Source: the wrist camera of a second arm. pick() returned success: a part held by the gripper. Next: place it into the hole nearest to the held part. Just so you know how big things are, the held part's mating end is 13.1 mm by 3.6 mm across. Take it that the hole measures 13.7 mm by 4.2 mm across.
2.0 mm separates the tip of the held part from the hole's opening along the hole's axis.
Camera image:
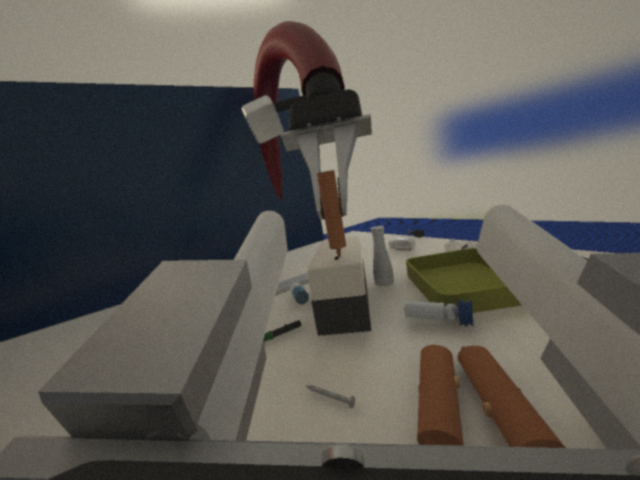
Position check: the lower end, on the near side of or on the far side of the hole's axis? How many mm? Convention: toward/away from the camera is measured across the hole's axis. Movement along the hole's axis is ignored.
Hard to tell from this view: somewhere between 7.0 mm to the near side and 9.0 mm to the far side. I'd look again from closer, or from another side.
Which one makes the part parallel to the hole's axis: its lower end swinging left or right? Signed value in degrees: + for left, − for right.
0
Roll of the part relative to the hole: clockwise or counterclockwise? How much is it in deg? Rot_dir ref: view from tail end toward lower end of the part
Can't tell exactly from this view: somewhere between 5° clockwise and 31° counterclockwise. A closer look or another angle would help.
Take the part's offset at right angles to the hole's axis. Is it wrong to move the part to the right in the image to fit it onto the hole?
Yes
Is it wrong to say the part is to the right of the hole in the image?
No
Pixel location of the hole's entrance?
(336, 258)
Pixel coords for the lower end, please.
(339, 256)
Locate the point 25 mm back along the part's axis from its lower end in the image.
(335, 231)
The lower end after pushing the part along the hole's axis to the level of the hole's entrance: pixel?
(339, 258)
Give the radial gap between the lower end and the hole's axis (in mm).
4.0 mm
